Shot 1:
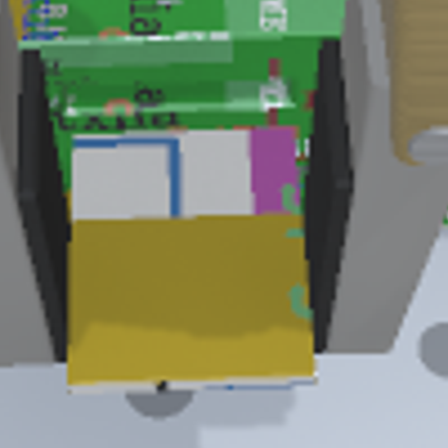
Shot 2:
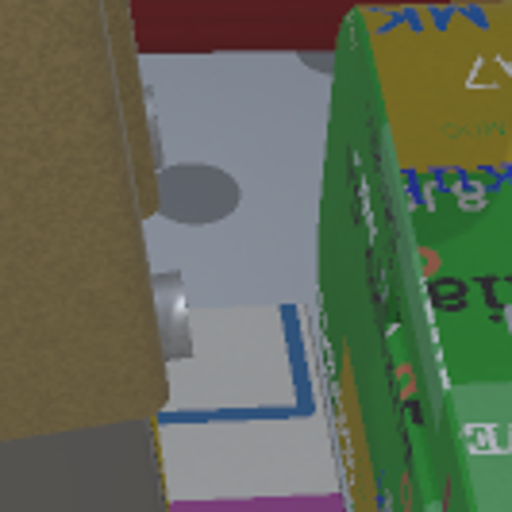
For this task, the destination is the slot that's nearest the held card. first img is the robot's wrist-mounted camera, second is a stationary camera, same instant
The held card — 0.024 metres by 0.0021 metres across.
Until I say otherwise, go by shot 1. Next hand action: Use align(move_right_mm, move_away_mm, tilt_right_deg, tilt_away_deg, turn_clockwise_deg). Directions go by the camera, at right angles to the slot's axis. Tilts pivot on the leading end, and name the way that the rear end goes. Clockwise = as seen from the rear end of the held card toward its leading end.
align(-0.4, 0.5, 0, 0, 0)
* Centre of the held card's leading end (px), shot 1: (183, 136)
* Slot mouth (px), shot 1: (178, 97)
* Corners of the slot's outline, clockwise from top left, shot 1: (64, 90), (292, 82), (291, 104), (66, 112)
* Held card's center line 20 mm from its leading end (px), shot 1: (188, 284)
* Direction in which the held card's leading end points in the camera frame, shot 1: [-0.03, -0.84, 0.54]
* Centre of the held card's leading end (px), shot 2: (328, 431)
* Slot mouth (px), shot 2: (416, 428)
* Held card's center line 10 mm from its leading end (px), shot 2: (187, 438)
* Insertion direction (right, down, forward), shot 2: [1.00, -0.05, 0.07]
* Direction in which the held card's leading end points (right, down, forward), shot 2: [1.00, -0.05, 0.07]
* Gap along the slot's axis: 6 mm
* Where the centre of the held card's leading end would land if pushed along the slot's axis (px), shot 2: (417, 427)
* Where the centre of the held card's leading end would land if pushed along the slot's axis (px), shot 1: (181, 93)
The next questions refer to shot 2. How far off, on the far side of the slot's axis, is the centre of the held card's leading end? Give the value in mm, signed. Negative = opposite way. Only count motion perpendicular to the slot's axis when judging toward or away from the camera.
-1
